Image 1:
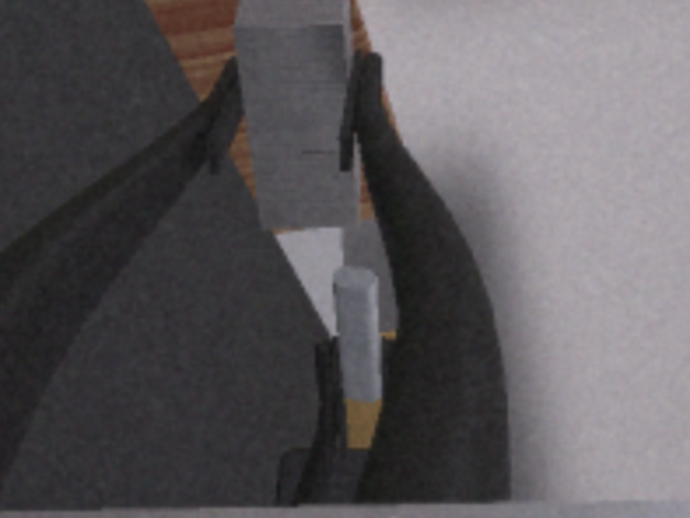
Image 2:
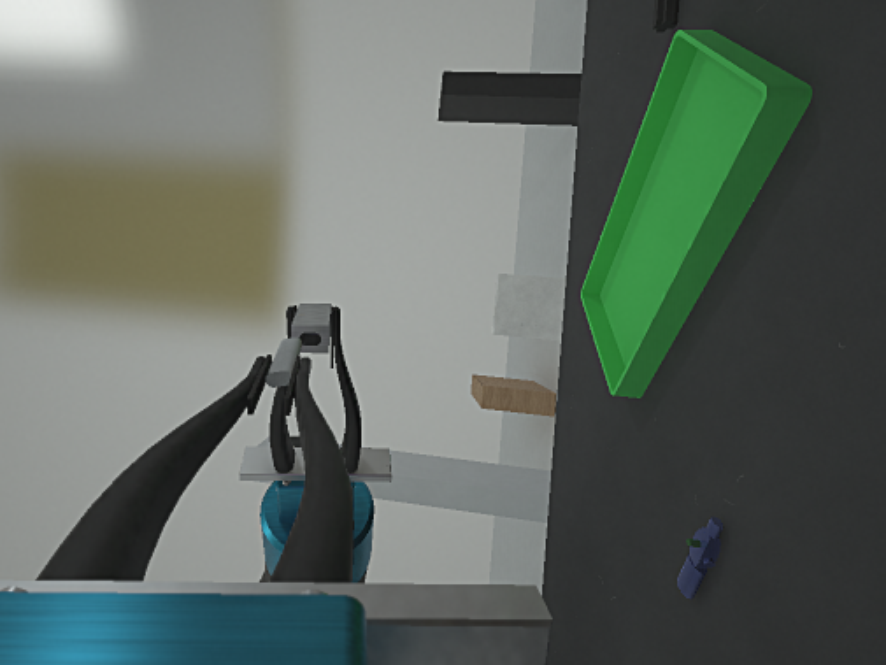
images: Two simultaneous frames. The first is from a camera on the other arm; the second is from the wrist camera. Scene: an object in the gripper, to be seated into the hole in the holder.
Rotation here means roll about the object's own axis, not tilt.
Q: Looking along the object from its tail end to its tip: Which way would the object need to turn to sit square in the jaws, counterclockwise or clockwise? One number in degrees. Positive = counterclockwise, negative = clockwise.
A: -10
